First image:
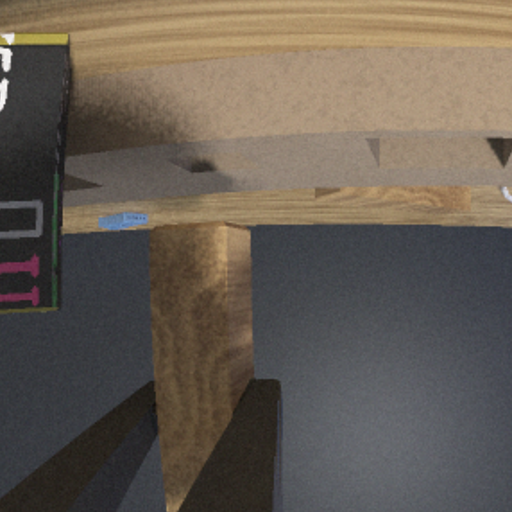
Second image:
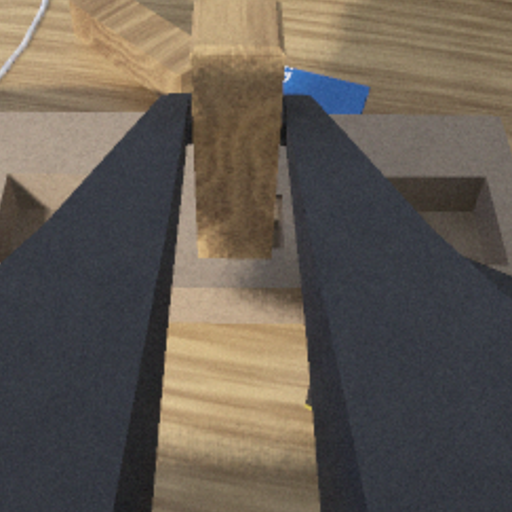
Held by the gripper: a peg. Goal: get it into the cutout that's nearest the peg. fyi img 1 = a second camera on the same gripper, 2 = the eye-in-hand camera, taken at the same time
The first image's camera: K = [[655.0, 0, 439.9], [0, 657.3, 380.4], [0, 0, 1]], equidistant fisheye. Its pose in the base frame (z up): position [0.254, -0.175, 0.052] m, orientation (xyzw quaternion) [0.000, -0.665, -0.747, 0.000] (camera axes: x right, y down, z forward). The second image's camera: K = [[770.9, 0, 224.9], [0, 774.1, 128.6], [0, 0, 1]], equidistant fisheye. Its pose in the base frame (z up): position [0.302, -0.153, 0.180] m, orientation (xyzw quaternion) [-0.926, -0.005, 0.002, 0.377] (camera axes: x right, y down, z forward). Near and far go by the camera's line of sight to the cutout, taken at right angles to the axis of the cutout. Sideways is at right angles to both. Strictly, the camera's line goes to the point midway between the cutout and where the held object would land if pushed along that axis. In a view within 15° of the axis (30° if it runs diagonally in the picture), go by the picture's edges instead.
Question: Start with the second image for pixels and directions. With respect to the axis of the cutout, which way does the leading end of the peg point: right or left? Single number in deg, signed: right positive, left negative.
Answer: 0

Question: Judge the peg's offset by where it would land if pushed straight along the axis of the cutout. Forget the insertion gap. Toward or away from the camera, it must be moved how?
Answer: Away from the camera

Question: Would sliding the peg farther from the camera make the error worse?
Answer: No

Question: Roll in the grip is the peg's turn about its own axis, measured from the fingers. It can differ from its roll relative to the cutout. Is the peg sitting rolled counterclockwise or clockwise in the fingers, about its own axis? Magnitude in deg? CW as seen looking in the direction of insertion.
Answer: 0°

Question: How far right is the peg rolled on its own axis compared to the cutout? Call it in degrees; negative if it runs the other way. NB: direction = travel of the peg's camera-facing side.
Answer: 0

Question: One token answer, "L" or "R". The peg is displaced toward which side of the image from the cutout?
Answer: L

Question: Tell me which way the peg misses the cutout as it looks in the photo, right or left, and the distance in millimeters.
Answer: Left, 3.5 millimeters

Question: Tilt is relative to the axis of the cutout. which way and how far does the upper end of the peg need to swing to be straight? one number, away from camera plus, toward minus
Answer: -3°
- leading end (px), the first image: (201, 225)
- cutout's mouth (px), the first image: (213, 163)
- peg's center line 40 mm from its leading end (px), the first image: (208, 416)
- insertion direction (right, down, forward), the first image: [0.00, -0.99, -0.12]
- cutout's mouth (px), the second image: (248, 220)
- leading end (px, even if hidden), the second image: (234, 233)
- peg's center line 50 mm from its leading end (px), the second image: (237, 64)
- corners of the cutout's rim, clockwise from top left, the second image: (215, 193), (281, 194), (284, 248), (213, 248)
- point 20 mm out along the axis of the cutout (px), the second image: (250, 170)
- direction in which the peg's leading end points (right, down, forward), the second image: [0.00, 0.73, 0.68]
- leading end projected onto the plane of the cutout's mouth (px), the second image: (234, 273)
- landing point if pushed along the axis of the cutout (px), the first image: (204, 145)

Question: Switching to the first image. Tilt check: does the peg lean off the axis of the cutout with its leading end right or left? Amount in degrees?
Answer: left, 1°

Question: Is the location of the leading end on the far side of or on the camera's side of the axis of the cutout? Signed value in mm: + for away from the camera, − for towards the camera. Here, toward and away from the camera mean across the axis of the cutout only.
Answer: -17.1
